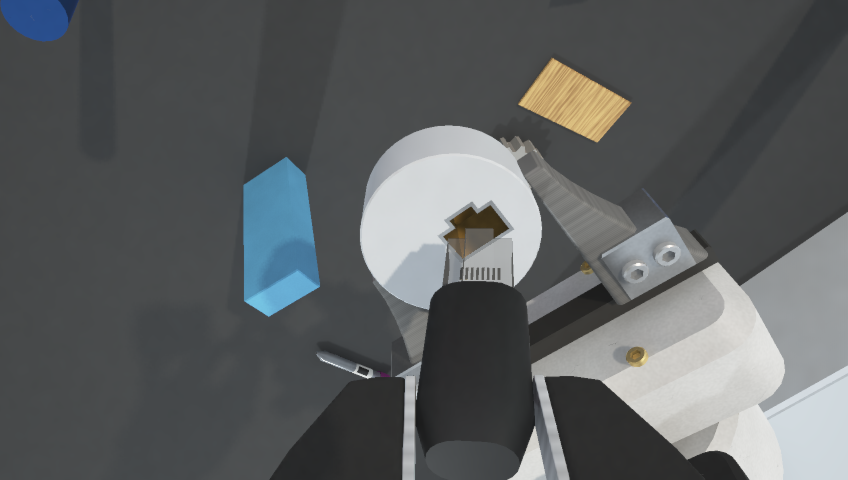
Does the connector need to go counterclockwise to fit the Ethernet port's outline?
Yes
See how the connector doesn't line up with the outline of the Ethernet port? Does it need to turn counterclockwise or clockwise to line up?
counterclockwise
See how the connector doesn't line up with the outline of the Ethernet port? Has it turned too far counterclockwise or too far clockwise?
clockwise
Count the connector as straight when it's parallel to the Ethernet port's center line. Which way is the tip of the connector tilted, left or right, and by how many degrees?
Right, 8.6 degrees
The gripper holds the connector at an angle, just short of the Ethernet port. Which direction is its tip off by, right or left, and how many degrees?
Right, 8.6 degrees
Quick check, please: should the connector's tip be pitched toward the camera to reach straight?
No
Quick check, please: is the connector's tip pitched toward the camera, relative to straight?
Yes
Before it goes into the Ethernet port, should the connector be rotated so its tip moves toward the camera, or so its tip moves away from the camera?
It should be rotated so its tip moves away from the camera.
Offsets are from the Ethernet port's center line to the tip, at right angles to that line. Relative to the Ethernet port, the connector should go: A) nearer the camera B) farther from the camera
B
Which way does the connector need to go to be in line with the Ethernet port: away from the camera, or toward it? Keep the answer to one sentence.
It needs to go away from the camera.
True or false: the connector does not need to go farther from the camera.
False
